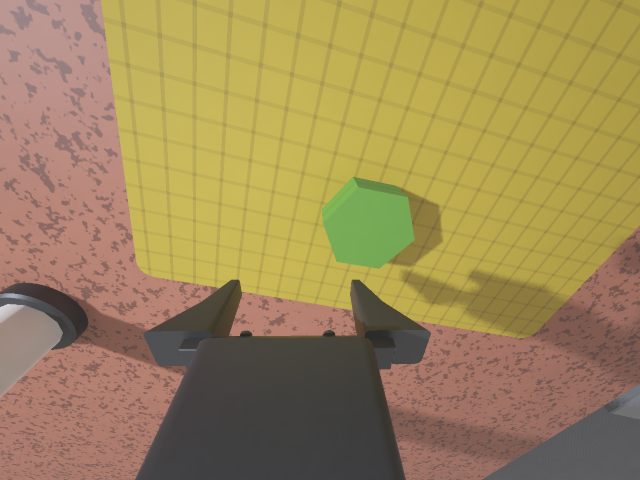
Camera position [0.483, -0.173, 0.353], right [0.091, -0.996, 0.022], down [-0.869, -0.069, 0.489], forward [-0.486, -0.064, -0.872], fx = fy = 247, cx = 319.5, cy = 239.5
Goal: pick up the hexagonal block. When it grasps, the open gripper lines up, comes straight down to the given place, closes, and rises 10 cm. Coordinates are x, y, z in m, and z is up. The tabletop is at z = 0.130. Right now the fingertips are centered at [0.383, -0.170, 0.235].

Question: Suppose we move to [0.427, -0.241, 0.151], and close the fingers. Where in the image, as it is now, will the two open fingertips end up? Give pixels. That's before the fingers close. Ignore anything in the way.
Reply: [349, 184] and [428, 185]

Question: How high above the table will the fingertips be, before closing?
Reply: 0.021 m

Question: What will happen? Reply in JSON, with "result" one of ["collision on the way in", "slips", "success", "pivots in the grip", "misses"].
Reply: {"result": "collision on the way in"}

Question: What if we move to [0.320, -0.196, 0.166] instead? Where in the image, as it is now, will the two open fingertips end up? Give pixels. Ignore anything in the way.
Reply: [289, 292] and [357, 292]

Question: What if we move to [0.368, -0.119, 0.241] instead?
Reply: [153, 307] and [264, 307]

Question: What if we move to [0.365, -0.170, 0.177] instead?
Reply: [259, 258] and [338, 258]

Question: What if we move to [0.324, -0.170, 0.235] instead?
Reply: [246, 350] and [338, 350]
